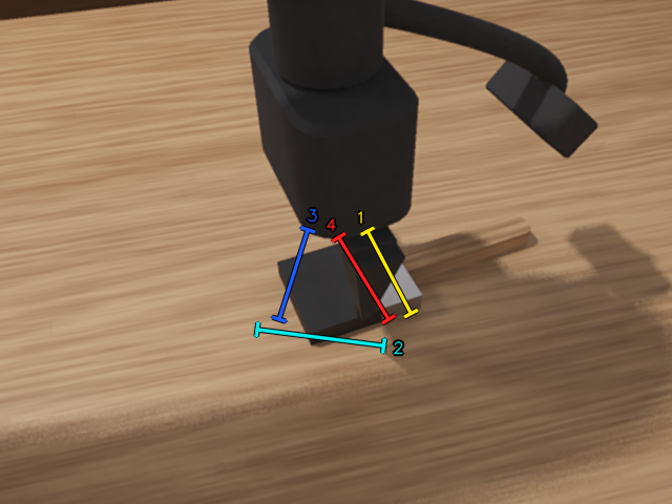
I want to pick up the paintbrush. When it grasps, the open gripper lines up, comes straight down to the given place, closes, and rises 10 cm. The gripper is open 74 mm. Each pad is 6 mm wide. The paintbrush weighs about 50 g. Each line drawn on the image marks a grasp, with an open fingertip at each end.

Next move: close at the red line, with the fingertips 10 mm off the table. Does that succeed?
Yes.
